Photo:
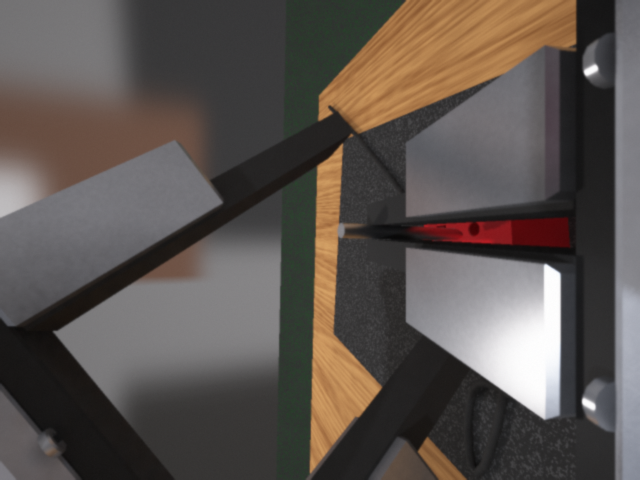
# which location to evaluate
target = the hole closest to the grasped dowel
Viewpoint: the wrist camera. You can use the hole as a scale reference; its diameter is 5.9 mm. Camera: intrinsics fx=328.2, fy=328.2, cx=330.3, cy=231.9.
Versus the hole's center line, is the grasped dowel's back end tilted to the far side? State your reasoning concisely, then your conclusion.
Tip at (459, 234)
50 mm back along its center line: (360, 231)
If it were straight, that would be at (354, 233)
The difference has a component of 5.4 px to the near side
At about 1.16 px/mm, that's 5.4 / 1.16 = 4.7 mm
Its back end leans asin(4.7 / 50) = 5° that way, so its tip points to the far side
Final answer: no
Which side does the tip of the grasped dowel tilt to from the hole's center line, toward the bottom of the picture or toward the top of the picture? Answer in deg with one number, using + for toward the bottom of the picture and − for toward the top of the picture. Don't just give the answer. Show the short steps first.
Tip at (459, 234)
50 mm back along its center line: (360, 231)
If it were straight, that would be at (354, 233)
The difference has a component of 2.3 px toward the top of the picture
At about 2.68 px/mm, that's 2.3 / 2.68 = 0.9 mm
Its back end leans asin(0.9 / 50) = 1° that way, so its tip points toward the bottom of the picture
Final answer: +1
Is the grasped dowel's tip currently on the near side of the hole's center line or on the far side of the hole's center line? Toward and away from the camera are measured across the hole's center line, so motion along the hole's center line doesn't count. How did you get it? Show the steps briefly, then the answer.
Tip at (459, 234), hole at (473, 229)
Gap along the axis ≈ 6.4 mm
Pushed straight in, it lands at (471, 234)
Its miss has a component of 2.1 px to the far side
Scale that way ≈ 1.73 px/mm
Offset = 2.1 / 1.73 = 1.2 mm
Final answer: far side
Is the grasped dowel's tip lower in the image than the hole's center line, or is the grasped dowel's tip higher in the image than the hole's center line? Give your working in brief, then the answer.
Tip at (459, 234), hole at (473, 229)
Gap along the axis ≈ 6.4 mm
Pushed straight in, it lands at (471, 234)
Its miss has a component of 5.7 px toward the bottom of the picture
Scale that way ≈ 2.28 px/mm
Offset = 5.7 / 2.28 = 2.5 mm
Final answer: lower
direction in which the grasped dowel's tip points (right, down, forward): [0.90, 0.03, 0.44]
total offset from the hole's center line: 2.8 mm
